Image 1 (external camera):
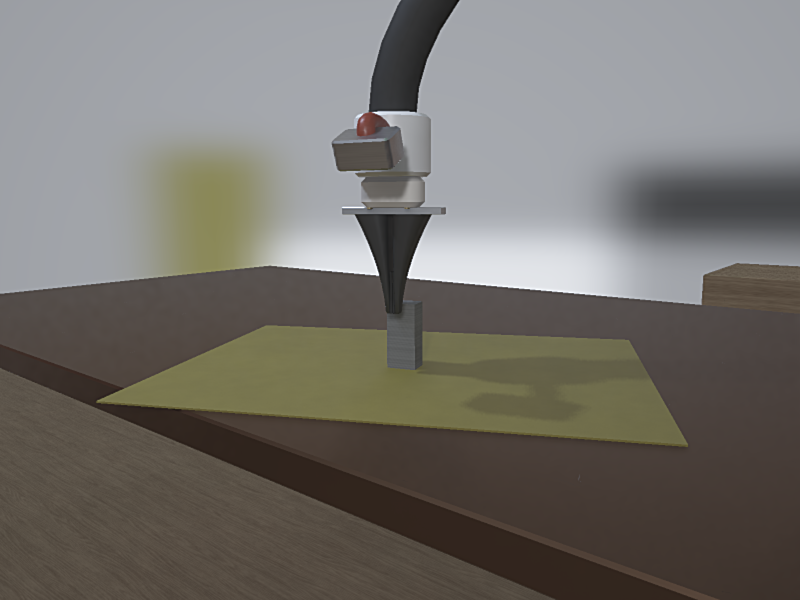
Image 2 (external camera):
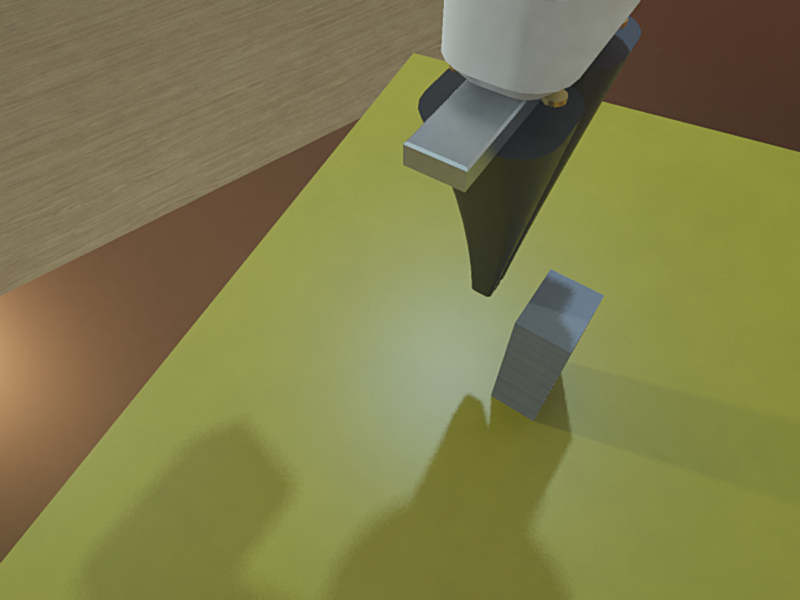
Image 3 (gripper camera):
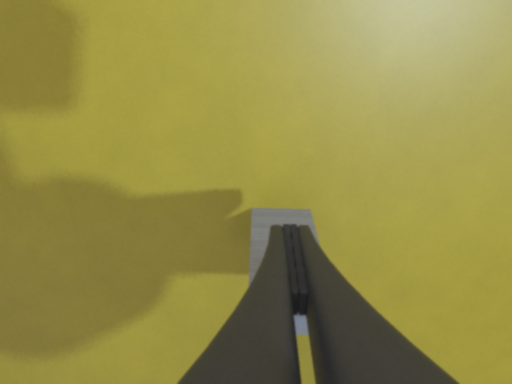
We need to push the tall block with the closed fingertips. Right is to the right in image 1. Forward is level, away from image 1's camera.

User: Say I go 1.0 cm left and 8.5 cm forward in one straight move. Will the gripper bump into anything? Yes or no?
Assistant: Yes
